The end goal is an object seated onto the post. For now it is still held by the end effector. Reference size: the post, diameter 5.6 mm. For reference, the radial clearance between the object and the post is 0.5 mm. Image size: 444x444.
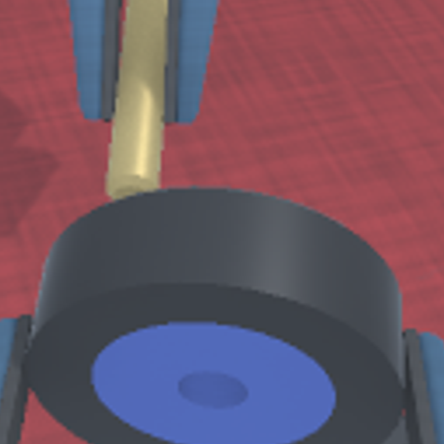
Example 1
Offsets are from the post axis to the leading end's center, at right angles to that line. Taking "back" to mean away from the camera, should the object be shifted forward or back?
back

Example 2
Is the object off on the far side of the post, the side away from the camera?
No

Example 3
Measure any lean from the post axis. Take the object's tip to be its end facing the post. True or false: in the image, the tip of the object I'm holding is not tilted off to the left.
True

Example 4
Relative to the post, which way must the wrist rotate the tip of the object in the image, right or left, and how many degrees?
Left, 2.8 degrees

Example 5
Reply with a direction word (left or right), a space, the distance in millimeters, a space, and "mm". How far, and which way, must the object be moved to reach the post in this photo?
left 9.8 mm
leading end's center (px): [221, 289]
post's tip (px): [131, 197]
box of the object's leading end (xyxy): [46, 180, 401, 383]
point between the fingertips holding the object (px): [216, 347]
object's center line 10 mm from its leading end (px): [212, 387]
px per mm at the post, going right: 9.5
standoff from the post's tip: 10.5 mm
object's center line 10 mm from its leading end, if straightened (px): [218, 388]
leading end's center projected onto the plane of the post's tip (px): [225, 197]
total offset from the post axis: 9.9 mm
